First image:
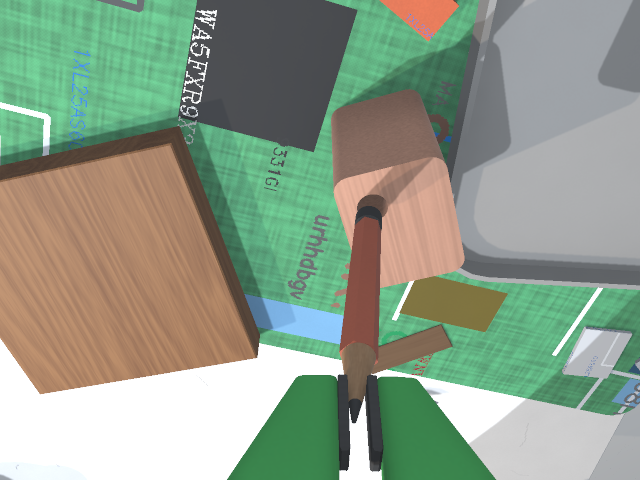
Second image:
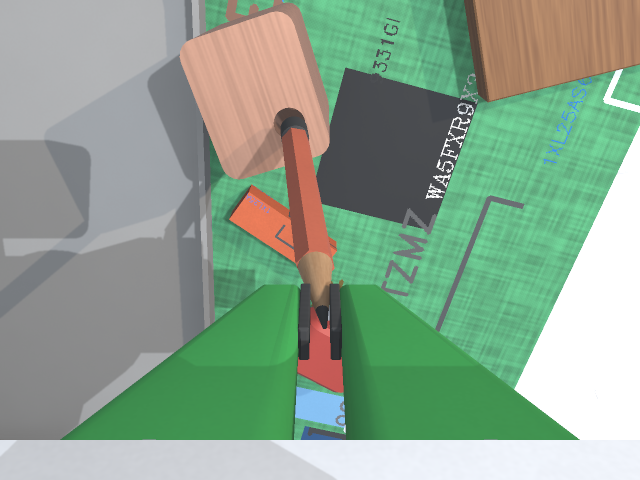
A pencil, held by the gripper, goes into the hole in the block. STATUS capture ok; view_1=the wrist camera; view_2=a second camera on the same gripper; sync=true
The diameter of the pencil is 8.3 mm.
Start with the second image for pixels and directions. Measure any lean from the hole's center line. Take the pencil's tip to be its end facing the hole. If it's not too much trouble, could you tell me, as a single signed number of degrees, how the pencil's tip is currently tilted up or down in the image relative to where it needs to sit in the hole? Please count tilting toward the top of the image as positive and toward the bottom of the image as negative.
+8.8°
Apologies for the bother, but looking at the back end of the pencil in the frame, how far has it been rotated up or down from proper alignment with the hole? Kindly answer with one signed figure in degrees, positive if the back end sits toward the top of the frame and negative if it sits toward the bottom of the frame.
-8.8°
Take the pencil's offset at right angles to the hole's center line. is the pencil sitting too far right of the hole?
yes
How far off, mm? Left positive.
-1.6 mm
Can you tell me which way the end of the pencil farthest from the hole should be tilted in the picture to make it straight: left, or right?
Left
